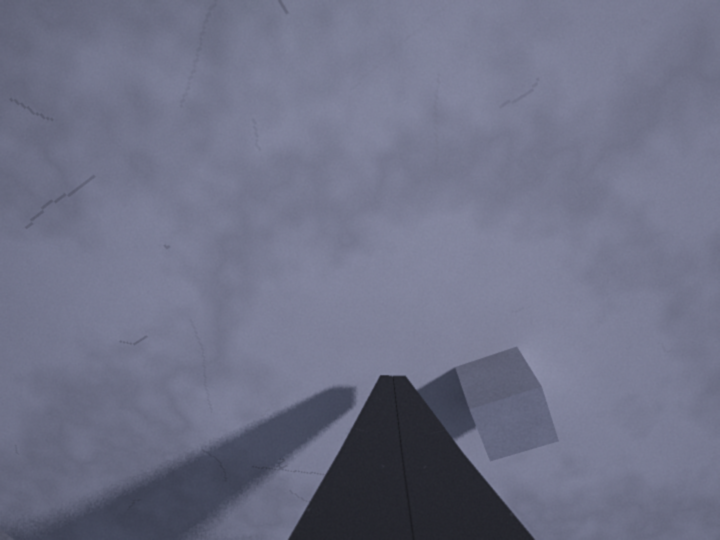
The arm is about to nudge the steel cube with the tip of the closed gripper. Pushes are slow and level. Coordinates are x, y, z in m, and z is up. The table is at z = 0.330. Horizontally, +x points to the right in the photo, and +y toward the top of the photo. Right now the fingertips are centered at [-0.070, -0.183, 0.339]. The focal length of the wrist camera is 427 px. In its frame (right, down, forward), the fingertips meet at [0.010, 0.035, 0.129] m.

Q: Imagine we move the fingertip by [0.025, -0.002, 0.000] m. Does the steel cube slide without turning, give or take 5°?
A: No

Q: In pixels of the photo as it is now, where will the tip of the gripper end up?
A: [473, 391]

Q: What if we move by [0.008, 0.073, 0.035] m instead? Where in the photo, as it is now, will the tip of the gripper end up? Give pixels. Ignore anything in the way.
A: [466, 144]

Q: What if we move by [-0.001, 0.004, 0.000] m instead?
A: [388, 373]

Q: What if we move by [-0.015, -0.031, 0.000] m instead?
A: [343, 463]
